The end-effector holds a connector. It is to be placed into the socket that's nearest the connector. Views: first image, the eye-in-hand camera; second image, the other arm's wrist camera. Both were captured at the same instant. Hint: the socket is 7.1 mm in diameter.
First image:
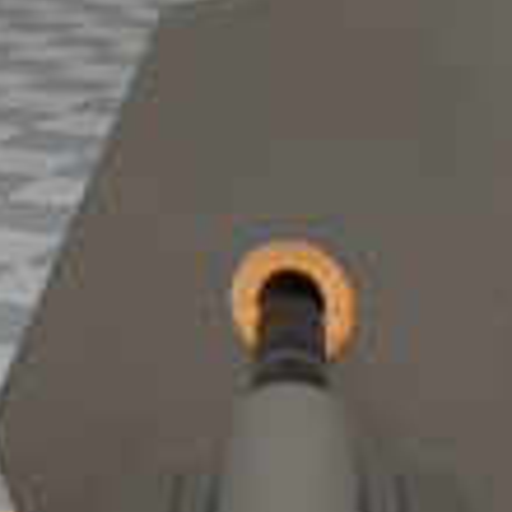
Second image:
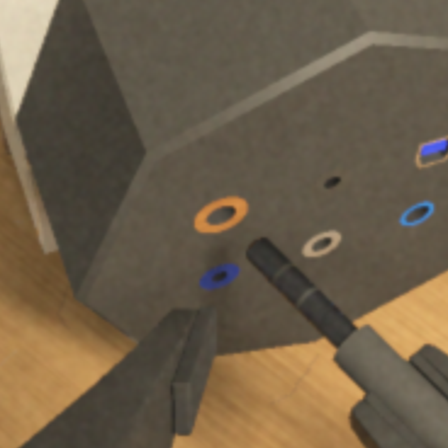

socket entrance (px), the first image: (291, 303)
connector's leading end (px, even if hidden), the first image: (290, 327)
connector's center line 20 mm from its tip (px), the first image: (289, 402)
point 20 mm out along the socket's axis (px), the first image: (213, 362)
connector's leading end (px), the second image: (254, 245)
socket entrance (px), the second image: (221, 215)
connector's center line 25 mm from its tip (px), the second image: (334, 326)
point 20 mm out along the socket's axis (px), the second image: (254, 290)
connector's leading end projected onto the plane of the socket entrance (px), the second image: (236, 208)
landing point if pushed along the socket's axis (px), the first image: (327, 298)
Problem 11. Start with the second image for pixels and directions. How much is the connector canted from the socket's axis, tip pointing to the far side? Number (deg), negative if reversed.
-6
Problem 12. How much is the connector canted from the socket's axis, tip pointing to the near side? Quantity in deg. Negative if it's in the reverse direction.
6
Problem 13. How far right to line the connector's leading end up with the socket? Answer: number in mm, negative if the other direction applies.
-3.8
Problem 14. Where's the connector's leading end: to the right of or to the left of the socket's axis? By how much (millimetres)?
right, 3.8 mm
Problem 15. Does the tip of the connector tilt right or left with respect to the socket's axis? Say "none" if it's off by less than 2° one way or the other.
left
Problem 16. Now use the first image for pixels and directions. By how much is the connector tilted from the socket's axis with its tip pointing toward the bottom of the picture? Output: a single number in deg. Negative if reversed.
-1
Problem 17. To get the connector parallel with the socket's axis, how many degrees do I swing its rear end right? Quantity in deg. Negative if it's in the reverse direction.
-19
